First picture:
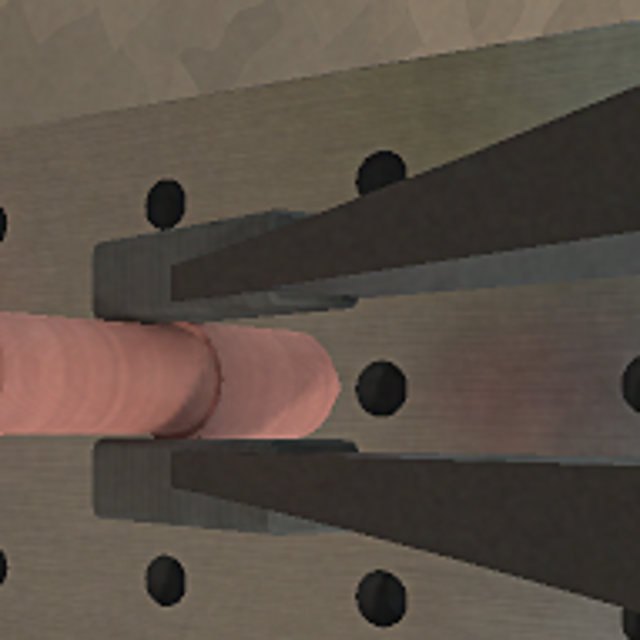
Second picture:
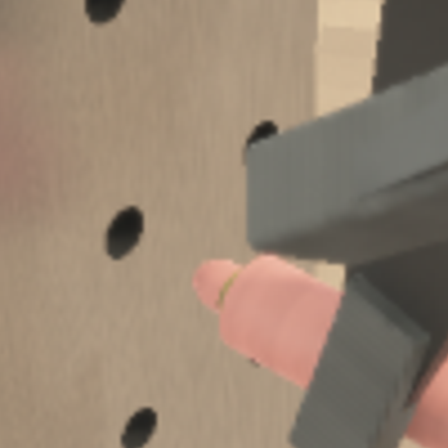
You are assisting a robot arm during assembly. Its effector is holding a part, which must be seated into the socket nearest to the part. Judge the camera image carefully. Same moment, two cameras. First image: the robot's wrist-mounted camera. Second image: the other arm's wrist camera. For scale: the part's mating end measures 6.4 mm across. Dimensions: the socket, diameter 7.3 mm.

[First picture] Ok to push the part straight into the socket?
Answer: Yes. It's lined up and straight, so slide it straight in.
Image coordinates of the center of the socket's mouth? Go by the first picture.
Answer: (381, 389)
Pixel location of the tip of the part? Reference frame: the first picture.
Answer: (325, 386)
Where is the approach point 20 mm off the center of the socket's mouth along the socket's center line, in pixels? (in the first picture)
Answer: (300, 385)
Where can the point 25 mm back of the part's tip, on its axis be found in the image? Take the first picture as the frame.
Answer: (206, 381)
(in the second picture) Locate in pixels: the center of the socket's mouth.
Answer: (124, 232)
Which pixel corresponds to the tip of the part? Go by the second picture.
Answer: (203, 275)
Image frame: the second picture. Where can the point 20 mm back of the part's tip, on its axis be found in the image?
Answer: (323, 340)
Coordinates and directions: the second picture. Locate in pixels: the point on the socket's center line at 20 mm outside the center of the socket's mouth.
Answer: (237, 294)
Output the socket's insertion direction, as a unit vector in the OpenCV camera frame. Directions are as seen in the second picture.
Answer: [-0.73, -0.49, 0.48]
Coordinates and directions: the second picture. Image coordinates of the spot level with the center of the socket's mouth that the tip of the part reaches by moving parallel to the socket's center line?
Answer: (124, 232)
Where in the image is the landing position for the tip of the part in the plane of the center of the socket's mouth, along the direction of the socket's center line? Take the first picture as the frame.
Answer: (381, 389)
